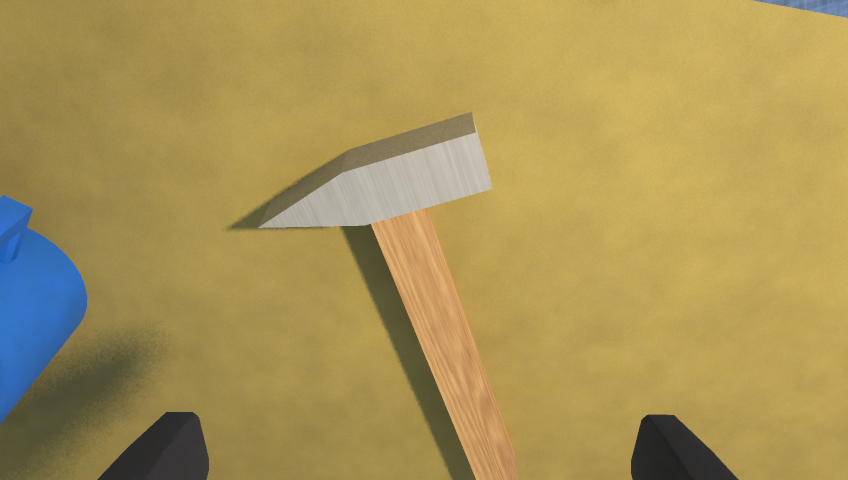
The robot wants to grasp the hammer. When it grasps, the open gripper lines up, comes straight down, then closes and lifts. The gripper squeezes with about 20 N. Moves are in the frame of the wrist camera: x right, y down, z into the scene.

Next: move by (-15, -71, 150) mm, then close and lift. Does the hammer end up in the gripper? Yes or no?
No
